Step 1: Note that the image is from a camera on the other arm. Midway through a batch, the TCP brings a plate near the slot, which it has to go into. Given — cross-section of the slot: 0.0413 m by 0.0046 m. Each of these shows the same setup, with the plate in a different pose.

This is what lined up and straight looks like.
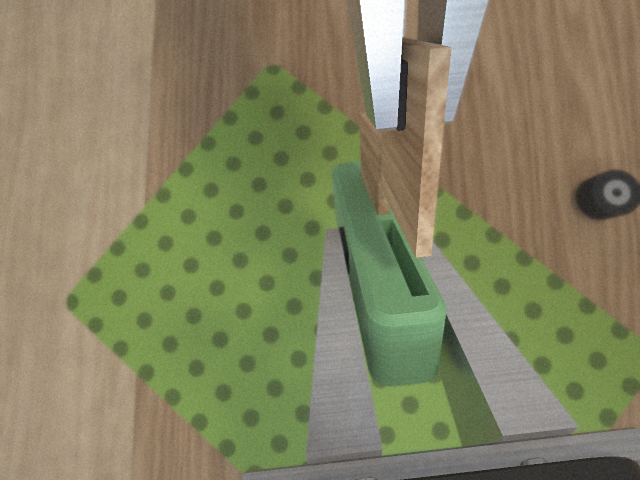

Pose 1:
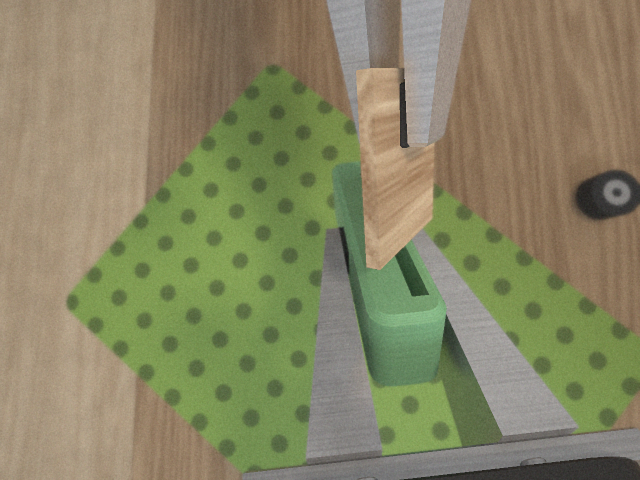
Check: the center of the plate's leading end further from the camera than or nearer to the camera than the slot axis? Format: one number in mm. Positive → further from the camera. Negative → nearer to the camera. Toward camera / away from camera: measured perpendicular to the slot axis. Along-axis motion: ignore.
-3.5
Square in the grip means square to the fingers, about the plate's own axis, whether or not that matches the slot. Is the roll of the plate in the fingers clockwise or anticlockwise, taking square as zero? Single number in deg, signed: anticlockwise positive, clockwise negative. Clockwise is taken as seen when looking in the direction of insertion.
0
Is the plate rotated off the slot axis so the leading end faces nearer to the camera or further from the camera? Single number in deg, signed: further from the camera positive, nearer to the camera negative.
-10
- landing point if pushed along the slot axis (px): (403, 258)
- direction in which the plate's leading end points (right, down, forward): [0.10, 0.92, 0.38]

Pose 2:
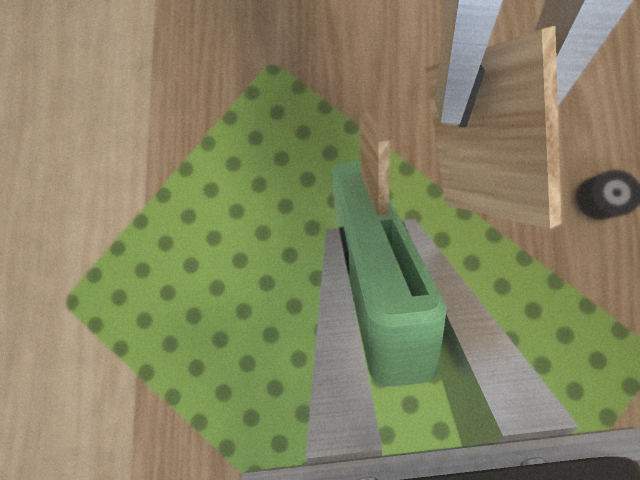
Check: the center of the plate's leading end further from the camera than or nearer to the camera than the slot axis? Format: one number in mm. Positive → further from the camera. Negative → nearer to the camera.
13.9
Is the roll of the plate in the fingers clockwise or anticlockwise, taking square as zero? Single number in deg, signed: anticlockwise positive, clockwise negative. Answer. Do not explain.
26
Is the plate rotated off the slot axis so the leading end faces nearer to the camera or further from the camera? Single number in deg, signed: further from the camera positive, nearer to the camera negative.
-8
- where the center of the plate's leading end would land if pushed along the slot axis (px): (488, 237)
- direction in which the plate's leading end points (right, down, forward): [0.25, 0.91, 0.33]

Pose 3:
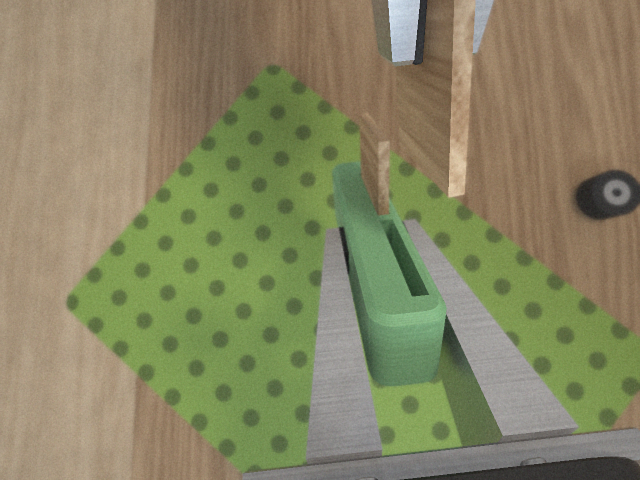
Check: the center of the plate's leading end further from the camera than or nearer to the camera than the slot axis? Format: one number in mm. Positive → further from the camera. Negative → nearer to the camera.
5.9
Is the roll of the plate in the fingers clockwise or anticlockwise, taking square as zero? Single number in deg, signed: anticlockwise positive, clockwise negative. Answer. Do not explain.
0
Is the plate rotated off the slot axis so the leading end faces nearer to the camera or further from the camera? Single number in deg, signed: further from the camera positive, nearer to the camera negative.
1
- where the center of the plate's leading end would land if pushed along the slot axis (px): (420, 242)
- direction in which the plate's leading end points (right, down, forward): [0.17, 0.83, 0.54]

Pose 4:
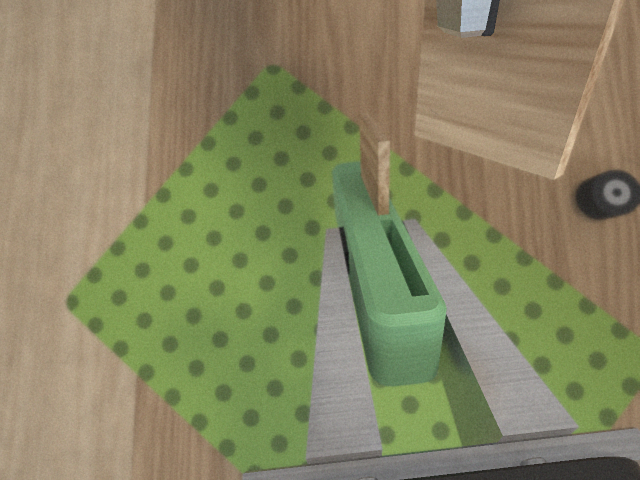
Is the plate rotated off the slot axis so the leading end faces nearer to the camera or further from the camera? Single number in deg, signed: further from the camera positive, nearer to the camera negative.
3
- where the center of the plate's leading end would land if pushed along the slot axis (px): (462, 250)
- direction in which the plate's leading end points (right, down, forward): [0.08, 0.81, 0.58]

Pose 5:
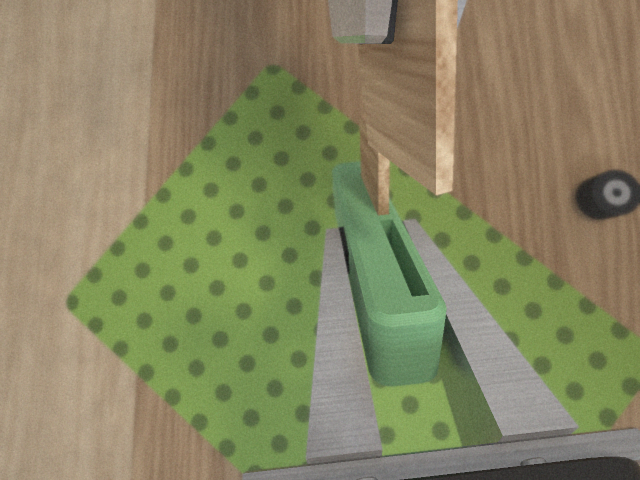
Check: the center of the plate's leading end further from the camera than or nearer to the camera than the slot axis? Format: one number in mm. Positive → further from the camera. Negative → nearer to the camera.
-3.2
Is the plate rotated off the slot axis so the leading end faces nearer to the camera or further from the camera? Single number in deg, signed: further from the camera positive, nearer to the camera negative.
1
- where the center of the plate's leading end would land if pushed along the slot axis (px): (399, 257)
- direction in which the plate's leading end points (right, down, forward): [0.18, 0.83, 0.54]
